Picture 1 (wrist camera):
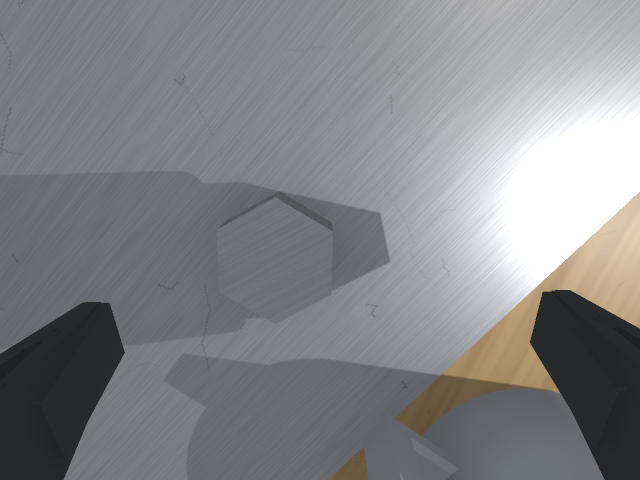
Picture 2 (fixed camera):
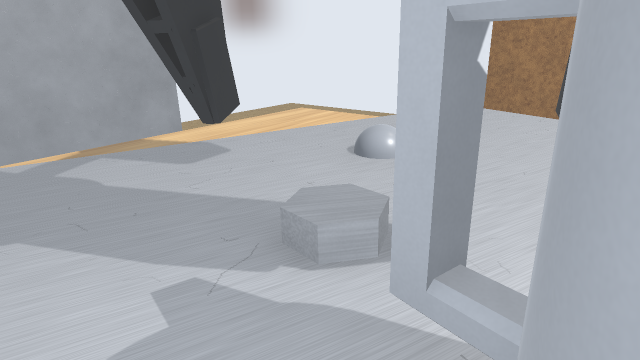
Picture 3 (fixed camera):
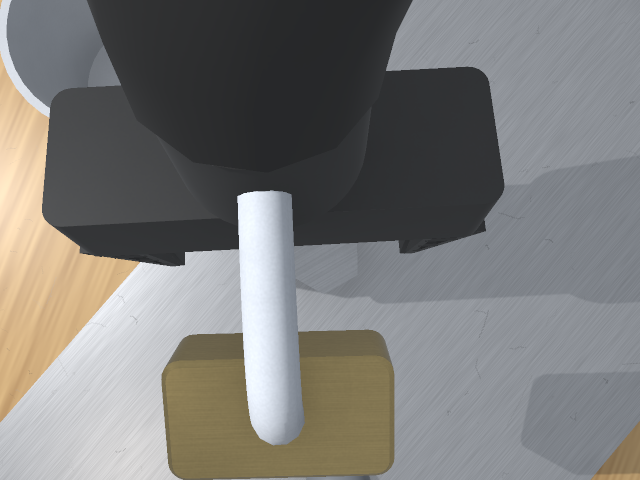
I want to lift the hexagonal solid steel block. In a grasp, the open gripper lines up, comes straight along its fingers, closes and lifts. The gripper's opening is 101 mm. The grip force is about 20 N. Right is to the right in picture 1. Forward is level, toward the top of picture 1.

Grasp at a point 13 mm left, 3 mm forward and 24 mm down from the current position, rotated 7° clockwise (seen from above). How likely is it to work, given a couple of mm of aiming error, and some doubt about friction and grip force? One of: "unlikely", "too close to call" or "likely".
unlikely
